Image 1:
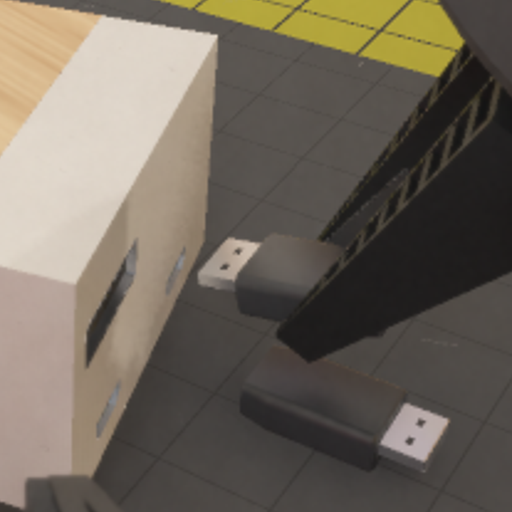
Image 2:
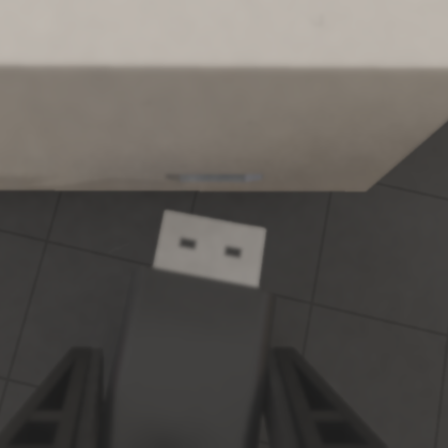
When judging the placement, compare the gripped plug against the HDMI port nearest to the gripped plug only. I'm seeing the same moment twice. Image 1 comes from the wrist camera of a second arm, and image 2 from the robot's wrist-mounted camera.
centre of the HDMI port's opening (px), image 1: (175, 273)
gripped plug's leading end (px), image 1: (213, 264)
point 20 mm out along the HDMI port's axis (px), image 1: (272, 295)
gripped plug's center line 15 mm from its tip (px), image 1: (283, 278)
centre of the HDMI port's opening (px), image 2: (213, 178)
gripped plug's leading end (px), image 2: (214, 224)
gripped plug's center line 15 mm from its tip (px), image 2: (195, 330)
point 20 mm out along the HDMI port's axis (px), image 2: (216, 316)
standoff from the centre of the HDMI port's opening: 7.7 mm
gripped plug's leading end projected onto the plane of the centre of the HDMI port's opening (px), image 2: (213, 170)
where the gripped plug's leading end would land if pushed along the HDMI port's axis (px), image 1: (176, 256)
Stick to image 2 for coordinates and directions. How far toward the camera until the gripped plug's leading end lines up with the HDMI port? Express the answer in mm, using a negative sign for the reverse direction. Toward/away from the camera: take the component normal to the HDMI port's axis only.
-4.7
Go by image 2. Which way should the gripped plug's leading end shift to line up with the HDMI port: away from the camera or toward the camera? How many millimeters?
4.7 mm away
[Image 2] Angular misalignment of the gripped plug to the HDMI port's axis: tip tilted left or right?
right
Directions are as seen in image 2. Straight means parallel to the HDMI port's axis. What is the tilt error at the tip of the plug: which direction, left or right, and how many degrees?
Right, 10°
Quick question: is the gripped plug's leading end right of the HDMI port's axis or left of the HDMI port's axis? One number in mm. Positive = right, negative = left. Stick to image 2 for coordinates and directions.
-0.1
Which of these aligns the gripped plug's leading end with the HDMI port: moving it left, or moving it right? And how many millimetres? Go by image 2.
0.1 mm right
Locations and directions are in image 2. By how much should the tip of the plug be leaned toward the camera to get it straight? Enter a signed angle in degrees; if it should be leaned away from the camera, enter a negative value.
11°
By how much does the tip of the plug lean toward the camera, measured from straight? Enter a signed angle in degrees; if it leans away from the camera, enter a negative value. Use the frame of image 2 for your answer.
-11°
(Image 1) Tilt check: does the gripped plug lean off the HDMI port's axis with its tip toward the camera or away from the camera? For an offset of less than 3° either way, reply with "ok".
away
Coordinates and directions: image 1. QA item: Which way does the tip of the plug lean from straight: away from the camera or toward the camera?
The tip leans 15° away from the camera.
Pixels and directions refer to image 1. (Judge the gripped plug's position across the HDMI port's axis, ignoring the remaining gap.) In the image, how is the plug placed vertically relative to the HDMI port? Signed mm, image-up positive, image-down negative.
+3.5 mm
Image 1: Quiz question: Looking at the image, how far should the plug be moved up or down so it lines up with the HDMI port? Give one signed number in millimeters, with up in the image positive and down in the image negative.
-3.5 mm
